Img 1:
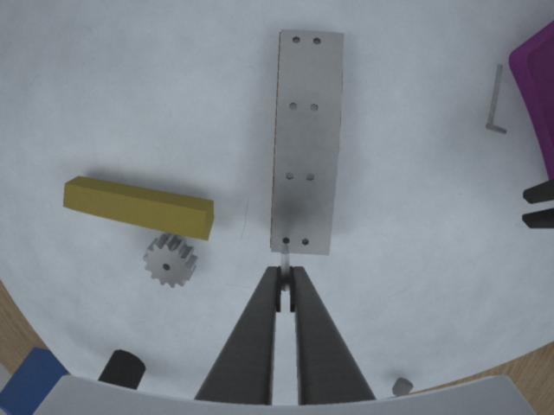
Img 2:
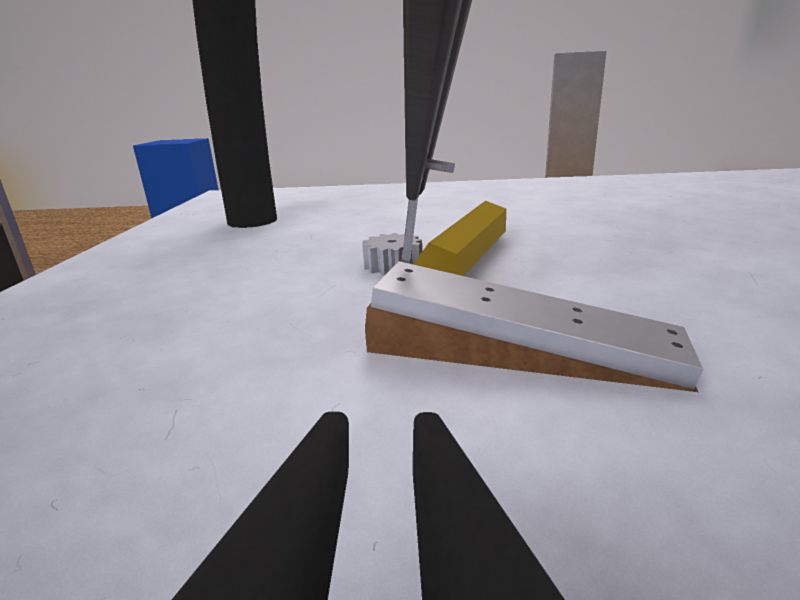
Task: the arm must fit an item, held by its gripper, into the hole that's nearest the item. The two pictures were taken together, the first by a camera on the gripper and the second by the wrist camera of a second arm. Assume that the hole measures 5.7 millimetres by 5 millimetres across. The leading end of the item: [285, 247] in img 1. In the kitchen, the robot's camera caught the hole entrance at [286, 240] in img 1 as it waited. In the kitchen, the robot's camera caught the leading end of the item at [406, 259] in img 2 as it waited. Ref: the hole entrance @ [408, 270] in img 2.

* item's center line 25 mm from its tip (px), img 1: [285, 262]
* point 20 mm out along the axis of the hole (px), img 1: [284, 251]
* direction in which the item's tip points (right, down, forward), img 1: [0.03, -0.25, 0.97]
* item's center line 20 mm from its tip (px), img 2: [410, 225]
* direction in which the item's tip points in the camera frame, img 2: [-0.11, 0.87, 0.49]
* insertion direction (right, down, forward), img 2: [-0.12, 0.89, 0.45]
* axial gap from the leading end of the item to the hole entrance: 6.5 mm
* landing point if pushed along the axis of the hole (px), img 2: [404, 269]
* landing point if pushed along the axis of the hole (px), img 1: [285, 243]

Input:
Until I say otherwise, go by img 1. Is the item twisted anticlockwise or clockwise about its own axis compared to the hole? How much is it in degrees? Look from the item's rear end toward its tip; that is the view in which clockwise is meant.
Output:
Hard to tell from this view: probably between 24 degrees clockwise and 10 degrees anticlockwise. I'd look again from closer, or from another side.

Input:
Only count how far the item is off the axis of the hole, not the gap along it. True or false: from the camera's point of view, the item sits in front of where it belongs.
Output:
False

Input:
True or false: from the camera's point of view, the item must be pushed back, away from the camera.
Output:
False

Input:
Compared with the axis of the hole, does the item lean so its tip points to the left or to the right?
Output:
left

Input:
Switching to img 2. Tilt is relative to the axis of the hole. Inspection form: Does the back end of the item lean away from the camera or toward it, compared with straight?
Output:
The back end leans 2° toward the camera.

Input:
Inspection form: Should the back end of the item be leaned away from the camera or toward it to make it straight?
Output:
The back end should be leaned 2° away from the camera.
